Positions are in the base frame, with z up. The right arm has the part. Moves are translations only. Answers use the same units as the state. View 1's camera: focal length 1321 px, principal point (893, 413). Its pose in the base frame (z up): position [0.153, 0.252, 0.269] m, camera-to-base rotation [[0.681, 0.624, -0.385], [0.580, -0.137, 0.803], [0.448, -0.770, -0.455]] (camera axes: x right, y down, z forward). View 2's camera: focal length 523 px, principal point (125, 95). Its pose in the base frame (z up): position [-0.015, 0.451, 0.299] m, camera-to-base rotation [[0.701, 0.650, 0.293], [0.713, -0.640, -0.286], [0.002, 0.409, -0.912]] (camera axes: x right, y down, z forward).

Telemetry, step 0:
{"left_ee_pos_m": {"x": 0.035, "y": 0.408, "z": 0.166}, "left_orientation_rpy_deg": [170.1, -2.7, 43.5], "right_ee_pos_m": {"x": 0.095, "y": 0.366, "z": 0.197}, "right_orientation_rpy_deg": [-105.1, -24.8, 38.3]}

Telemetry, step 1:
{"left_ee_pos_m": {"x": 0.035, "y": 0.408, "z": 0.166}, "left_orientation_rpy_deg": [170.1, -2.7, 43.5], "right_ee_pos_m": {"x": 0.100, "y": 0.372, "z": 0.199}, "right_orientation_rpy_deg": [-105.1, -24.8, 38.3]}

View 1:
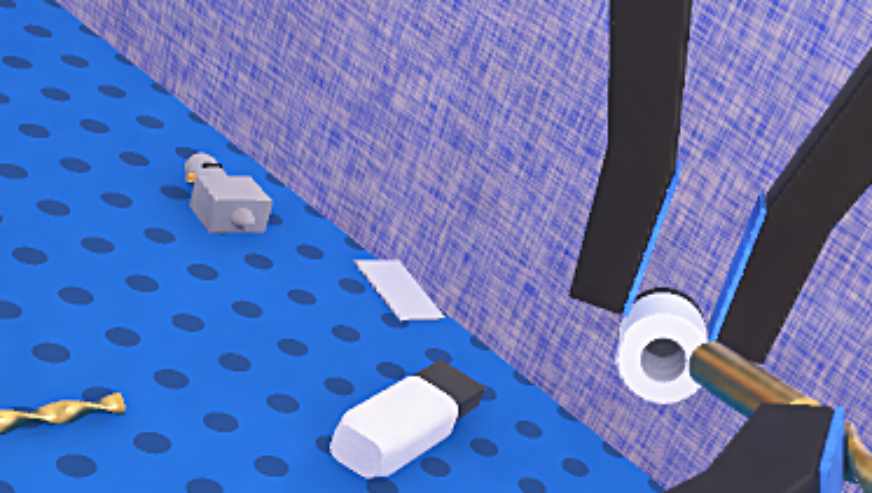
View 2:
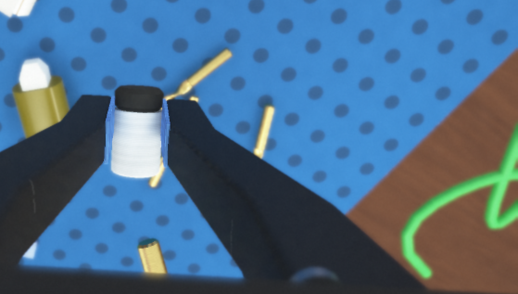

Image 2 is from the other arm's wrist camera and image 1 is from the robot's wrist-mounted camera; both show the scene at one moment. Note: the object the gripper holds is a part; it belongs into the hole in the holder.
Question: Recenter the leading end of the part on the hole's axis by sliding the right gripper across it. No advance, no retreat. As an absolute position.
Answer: {"x": 0.098, "y": 0.368, "z": 0.193}
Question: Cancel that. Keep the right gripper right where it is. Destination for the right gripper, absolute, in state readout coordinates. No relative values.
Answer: {"x": 0.100, "y": 0.372, "z": 0.199}
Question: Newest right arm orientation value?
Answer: [-105.1, -24.8, 38.3]
